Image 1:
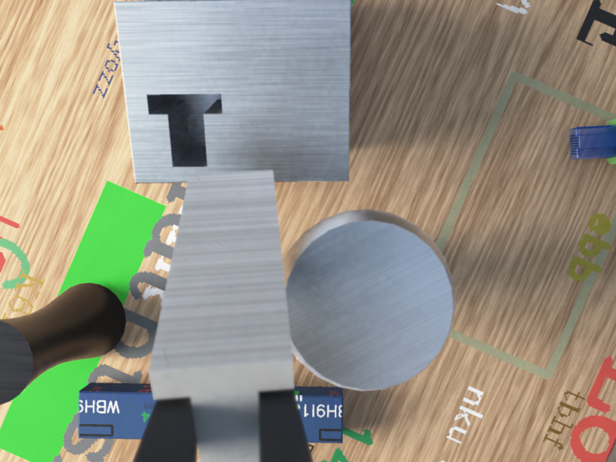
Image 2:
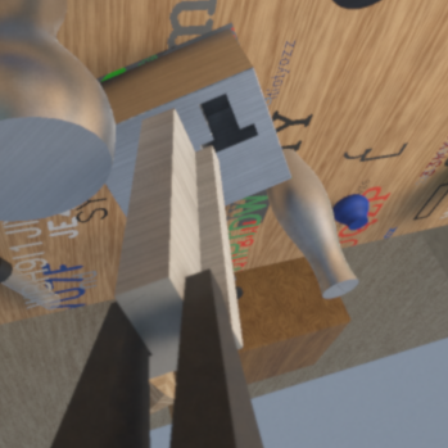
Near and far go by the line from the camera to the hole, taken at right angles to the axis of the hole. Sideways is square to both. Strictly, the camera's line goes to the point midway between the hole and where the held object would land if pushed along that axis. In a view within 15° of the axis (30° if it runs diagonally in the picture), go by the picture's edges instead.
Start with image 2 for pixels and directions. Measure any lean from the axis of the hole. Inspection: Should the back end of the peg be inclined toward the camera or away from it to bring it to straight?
The back end should be inclined 6.7° away from the camera.
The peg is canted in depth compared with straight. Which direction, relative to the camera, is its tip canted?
Away from the camera
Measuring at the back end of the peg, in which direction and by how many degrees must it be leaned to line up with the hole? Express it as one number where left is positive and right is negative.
-6.1°
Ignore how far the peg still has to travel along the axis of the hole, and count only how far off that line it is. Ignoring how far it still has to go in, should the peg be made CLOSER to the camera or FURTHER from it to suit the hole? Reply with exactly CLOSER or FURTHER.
FURTHER
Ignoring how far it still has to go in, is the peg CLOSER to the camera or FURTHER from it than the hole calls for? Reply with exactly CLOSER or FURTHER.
CLOSER
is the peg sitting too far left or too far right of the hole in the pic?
too far left
